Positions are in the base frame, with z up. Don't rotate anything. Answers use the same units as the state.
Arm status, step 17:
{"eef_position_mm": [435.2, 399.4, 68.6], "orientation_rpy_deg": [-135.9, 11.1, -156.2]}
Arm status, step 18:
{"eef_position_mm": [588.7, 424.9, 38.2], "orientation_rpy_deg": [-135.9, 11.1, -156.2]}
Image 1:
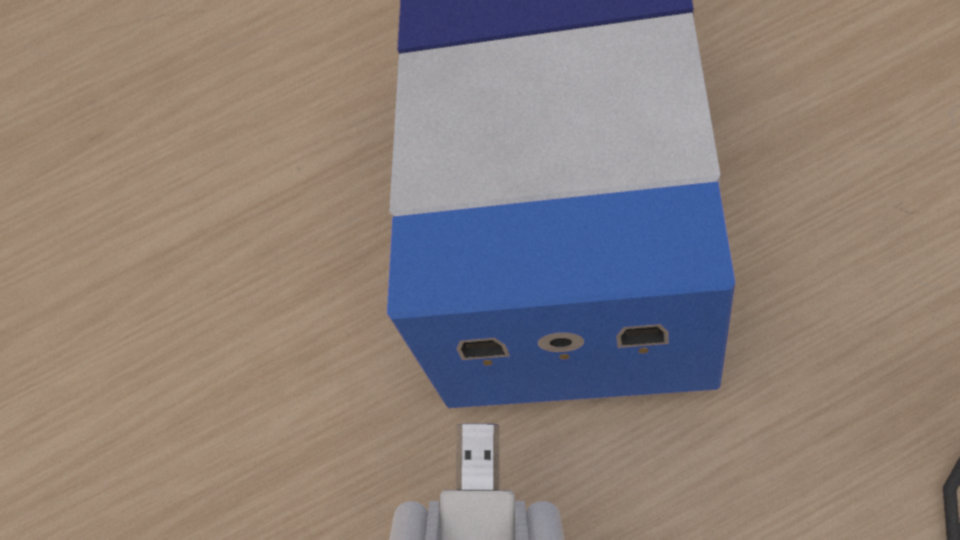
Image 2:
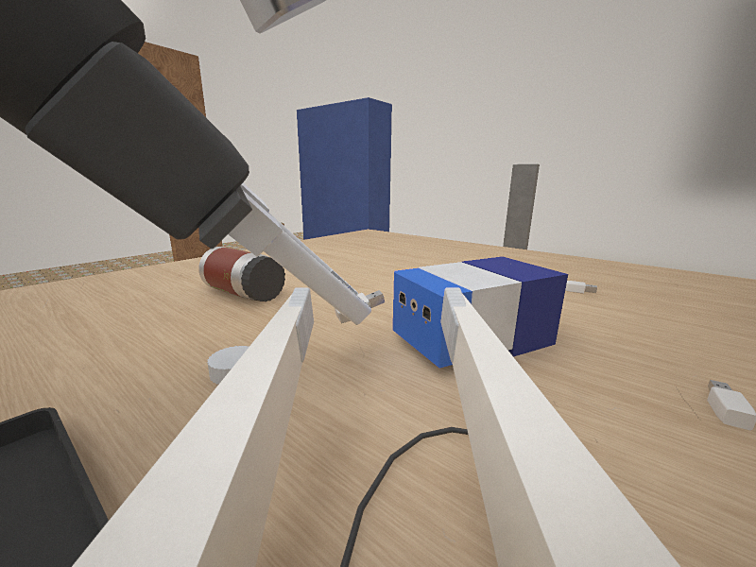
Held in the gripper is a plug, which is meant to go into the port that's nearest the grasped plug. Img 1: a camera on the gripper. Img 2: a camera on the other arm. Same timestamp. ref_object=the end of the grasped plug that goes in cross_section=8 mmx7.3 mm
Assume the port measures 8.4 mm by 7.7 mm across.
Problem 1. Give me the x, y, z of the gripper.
[588.7, 424.9, 38.2]

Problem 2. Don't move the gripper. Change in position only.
[0.0, 0.0, 0.0]

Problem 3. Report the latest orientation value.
[-135.9, 11.1, -156.2]
